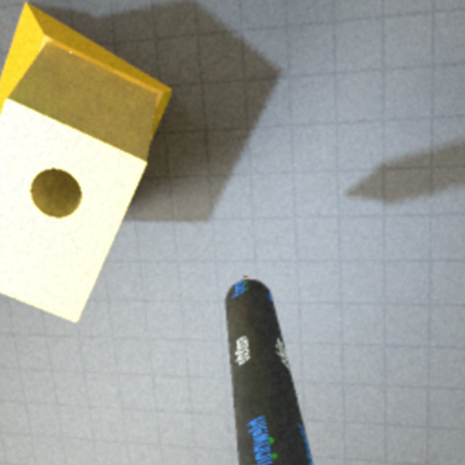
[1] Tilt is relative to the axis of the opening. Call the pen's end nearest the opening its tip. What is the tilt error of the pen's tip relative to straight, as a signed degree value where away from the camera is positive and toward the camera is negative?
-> +9°
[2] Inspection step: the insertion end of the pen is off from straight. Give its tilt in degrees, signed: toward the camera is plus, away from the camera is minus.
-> -9°
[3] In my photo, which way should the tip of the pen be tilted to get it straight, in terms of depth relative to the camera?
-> Toward the camera
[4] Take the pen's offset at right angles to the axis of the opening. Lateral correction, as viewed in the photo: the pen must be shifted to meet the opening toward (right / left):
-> Left
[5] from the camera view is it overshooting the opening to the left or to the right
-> to the right
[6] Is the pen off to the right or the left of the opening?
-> It's off to the right.
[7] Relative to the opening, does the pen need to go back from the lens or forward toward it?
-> Forward toward the lens, 12 mm.
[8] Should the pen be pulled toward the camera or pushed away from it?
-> pulled
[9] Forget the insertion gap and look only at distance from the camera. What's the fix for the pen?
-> Move it toward the camera.
